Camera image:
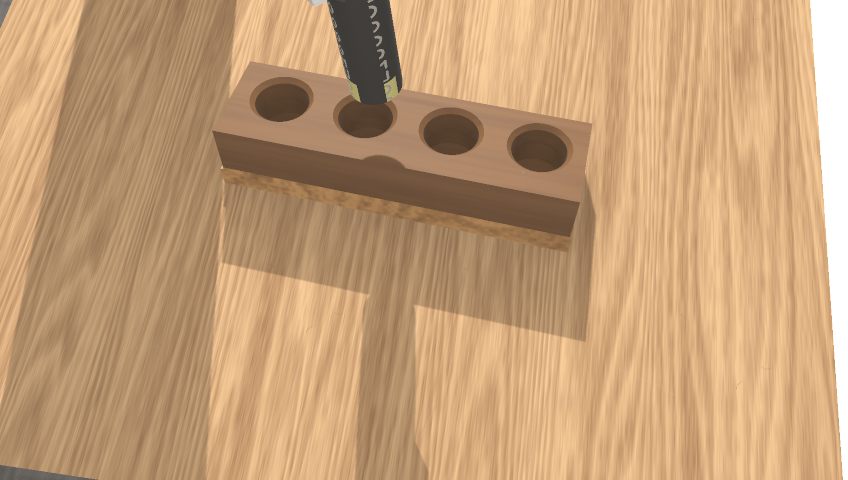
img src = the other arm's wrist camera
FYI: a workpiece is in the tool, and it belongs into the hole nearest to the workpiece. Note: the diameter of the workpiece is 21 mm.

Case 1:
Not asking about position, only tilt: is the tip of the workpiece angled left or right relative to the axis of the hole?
right
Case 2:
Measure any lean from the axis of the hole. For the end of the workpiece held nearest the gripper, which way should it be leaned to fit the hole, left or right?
right
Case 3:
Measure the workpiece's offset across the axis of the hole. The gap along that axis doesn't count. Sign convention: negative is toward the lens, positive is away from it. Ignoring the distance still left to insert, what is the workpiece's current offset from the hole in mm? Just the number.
-9.1
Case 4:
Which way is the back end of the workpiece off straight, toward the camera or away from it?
Toward the camera, by 4°.
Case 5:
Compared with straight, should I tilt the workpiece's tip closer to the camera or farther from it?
Closer to the camera.
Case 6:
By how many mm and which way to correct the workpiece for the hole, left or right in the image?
5.0 mm left
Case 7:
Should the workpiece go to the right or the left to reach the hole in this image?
The left
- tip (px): (376, 84)
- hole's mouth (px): (365, 114)
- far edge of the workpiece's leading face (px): (374, 65)
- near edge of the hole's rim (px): (366, 134)
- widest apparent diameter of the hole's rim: 55 px
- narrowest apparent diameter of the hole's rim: 39 px
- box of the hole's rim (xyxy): [337, 95, 392, 134]
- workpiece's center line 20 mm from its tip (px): (368, 47)
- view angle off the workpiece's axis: 43 deg
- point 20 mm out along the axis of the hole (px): (363, 78)
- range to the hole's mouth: 32.7 cm
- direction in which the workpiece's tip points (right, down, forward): [0.09, 0.51, 0.85]
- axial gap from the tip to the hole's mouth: 25.0 mm
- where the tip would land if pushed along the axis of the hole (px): (378, 129)
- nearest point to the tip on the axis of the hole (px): (362, 69)
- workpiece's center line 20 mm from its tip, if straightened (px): (374, 44)
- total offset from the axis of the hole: 10.3 mm
